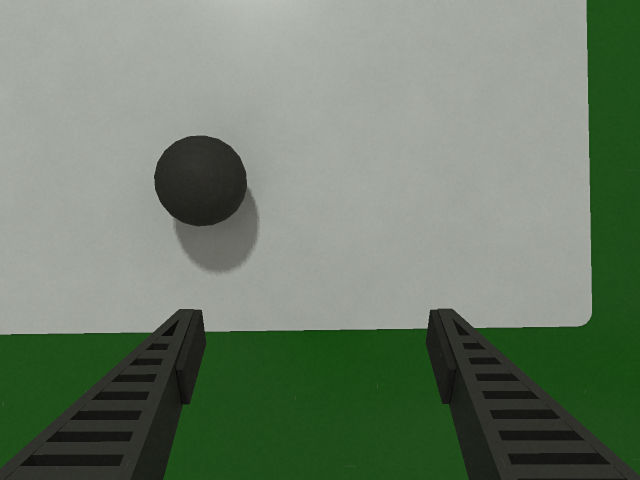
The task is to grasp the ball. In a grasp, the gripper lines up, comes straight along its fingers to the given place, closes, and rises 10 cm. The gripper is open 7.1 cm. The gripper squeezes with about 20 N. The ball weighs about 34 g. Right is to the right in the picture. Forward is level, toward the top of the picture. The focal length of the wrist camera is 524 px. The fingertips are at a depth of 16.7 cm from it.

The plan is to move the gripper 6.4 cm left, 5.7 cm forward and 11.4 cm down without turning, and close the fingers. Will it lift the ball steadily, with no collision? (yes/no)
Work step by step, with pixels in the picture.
Open fingertips: [129, 187] and [262, 187]
Their height above the table: 2.1 cm
Way in: clear.
The fingers overlap it by 2.5 cm from their tips.
Width at the pads: 4.7 cm
Once gripped, the pads press on it head-on.
Weight: about 34 g
Center of mass: [201, 181]
The pads can hold that.
Answer: yes
